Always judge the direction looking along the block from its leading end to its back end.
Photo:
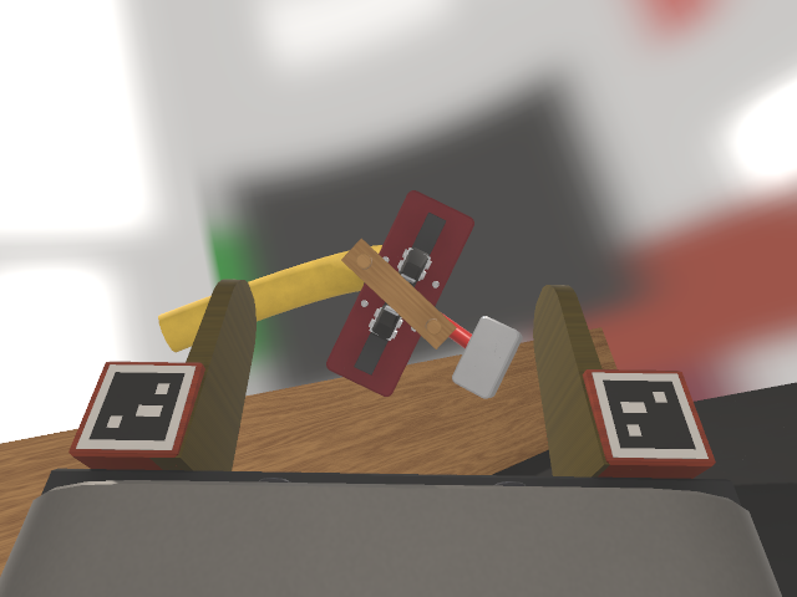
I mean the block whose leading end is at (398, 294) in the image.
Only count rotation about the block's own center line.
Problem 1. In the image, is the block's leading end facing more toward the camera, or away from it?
Toward
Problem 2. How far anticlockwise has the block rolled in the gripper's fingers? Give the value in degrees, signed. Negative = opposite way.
-17
